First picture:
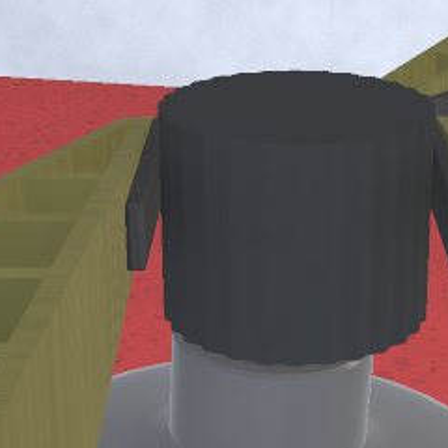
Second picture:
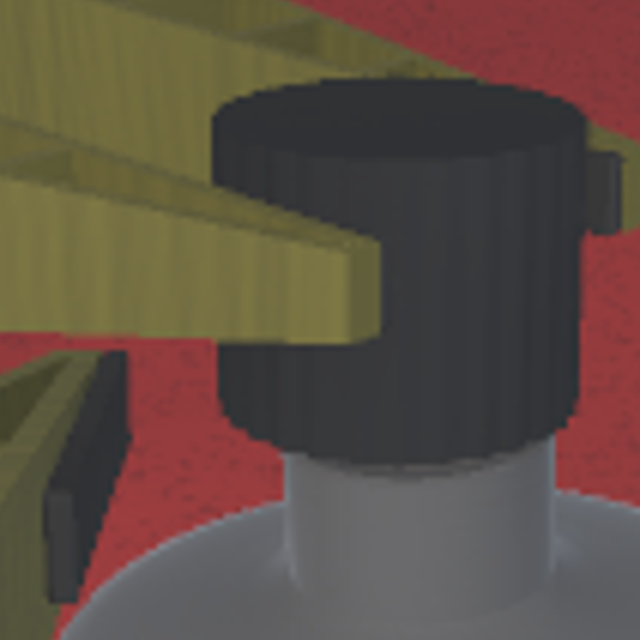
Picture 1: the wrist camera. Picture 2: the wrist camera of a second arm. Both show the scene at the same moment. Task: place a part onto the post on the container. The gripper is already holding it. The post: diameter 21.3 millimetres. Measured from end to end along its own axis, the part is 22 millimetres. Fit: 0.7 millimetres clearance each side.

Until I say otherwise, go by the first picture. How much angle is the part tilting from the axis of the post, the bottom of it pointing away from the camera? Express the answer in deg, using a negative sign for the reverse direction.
0
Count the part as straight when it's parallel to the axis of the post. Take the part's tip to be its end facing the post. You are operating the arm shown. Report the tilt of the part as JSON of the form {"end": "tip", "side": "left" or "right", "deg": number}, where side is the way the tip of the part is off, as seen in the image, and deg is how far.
{"end": "tip", "side": "right", "deg": 3}
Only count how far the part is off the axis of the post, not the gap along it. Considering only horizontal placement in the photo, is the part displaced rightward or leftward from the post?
It's displaced rightward.
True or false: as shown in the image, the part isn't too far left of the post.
True
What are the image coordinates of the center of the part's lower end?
x=295, y=306
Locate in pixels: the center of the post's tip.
x=274, y=328
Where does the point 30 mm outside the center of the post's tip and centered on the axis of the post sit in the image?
x=291, y=50
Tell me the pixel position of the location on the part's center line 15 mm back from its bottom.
x=295, y=169
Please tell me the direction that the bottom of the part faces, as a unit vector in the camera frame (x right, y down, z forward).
[0.00, 0.95, 0.32]
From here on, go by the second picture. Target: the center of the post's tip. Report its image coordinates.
x=417, y=423
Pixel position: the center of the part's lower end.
x=398, y=398
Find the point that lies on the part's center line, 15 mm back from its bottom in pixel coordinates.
x=398, y=207
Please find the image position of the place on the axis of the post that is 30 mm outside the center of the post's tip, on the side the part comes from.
x=402, y=39
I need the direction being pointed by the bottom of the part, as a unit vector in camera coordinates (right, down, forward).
[0.00, 0.93, 0.36]
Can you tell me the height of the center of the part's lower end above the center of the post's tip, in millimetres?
2.7
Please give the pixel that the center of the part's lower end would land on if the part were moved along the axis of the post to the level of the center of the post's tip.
x=399, y=431
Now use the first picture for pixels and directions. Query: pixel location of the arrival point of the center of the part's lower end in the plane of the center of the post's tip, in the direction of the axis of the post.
x=293, y=330
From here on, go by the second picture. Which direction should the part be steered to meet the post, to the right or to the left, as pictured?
It should be steered to the right.
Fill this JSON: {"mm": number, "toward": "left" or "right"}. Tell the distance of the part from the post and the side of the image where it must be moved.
{"mm": 1.4, "toward": "right"}
